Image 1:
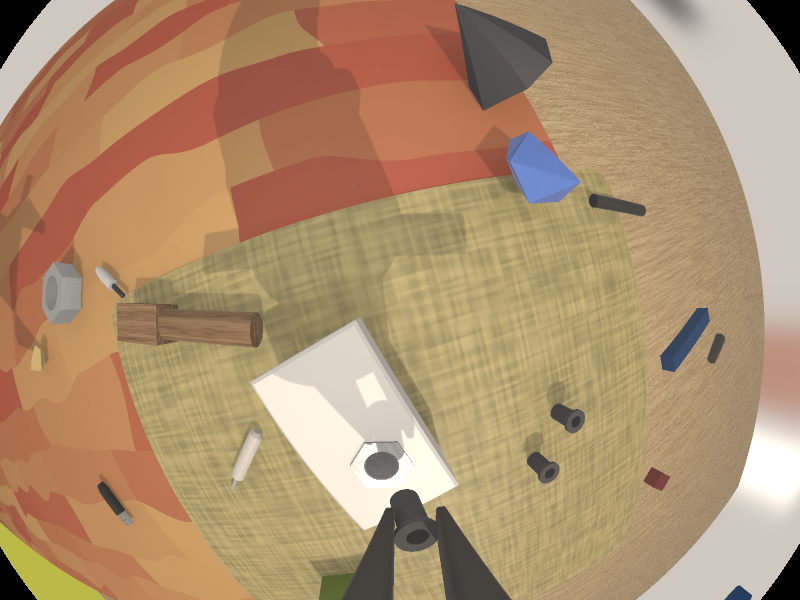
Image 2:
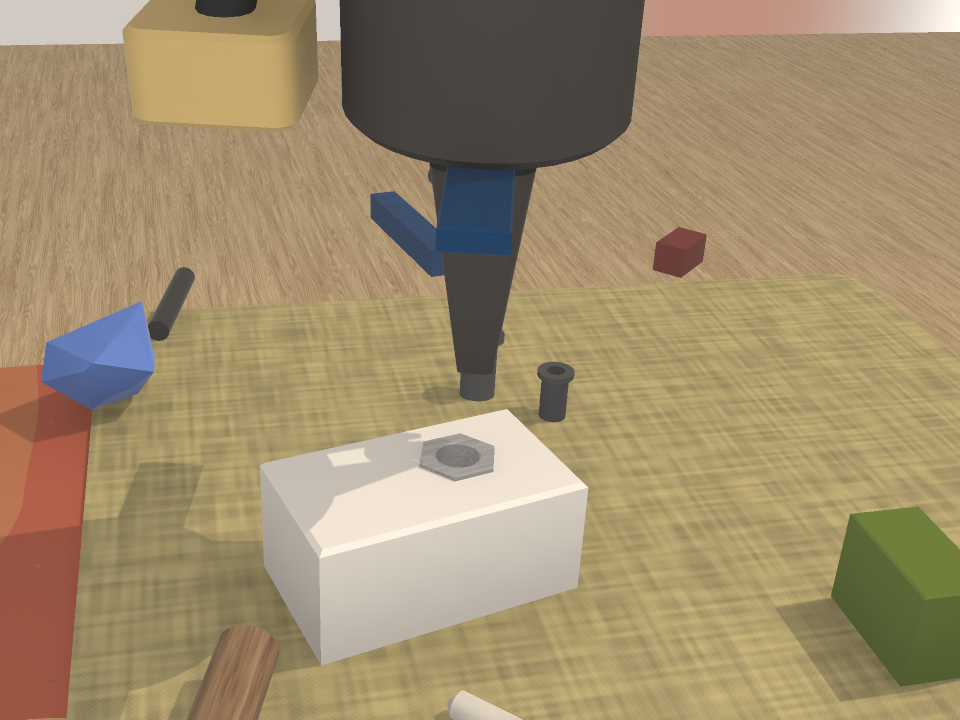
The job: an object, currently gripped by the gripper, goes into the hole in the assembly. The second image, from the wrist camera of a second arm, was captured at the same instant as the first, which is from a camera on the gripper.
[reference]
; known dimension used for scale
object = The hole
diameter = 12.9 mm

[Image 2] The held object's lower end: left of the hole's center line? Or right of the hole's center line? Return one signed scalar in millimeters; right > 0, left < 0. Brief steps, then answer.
Tip at (476, 394), hole at (457, 454)
Gap along the axis ≈ 16.8 mm
Pushed straight in, it lands at (474, 443)
Its miss has a component of 15.8 px right
Scale that way ≈ 3.41 px/mm
Offset = 15.8 / 3.41 = 4.6 mm
Answer: 4.6
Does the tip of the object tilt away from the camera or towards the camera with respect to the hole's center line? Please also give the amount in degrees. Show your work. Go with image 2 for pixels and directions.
If it were straight, the object would be seen about 61° from end-on
It's seen about 66° from end-on
Its tail end leans 66 - 61 = 5° away from the camera, so its tip points towards the camera
Answer: towards, 5°
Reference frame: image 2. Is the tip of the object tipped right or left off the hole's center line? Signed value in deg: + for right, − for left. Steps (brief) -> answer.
Tip at (476, 394)
10 mm back along its center line: (478, 362)
If it were straight, that would be at (478, 363)
The difference has a component of 0.3 px right
At about 3.5 px/mm, that's 0.3 / 3.5 = 0.1 mm
Its tail end leans asin(0.1 / 10) = 1° that way, so its tip points left
Answer: -1
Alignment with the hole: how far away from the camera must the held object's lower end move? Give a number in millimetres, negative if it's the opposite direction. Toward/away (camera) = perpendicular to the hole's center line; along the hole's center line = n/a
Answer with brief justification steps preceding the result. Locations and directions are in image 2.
Image 2: tip at (476, 394), hole at (457, 454)
Image 1: tip at (404, 500), hole at (381, 466)
Let g be the gap along the axis, d the offset away from image 2's camera, and s the offset to the right in image 2
s ≈ 4.6 mm
In image 2 it looks 17.8 mm out along the axis: 0.85 g + 0.53 d = 17.8
In image 1 it looks 6.7 mm across the axis (right is positive): 1.0 d - 0.02 s = 6.7
Solving: g = 16.7 mm, d = 6.8 mm
Answer: -6.8
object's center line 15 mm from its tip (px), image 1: (414, 528)
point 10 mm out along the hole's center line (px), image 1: (382, 480)
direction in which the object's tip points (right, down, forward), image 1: [-0.18, -0.01, 0.98]
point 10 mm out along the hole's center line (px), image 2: (459, 425)
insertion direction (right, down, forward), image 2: [-0.05, 0.88, 0.47]
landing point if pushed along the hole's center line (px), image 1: (399, 475)
